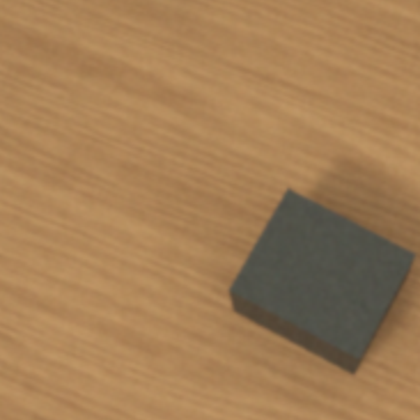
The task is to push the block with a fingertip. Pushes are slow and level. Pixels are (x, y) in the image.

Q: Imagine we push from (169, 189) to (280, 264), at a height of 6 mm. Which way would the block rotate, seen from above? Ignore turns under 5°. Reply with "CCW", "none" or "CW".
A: none
